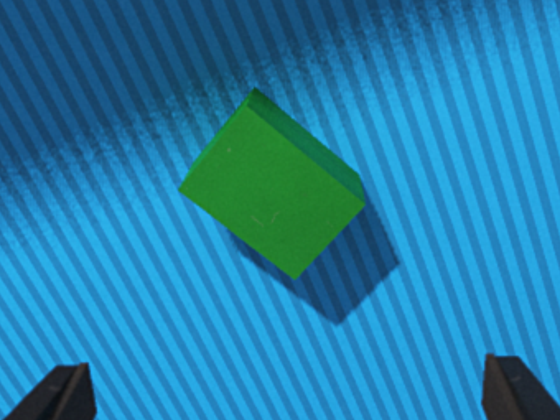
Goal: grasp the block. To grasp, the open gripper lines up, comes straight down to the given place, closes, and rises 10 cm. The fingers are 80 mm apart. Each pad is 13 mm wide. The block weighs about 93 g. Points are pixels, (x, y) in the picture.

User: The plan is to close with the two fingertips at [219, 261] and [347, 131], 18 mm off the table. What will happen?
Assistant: It's held firmly, and lifts cleanly.
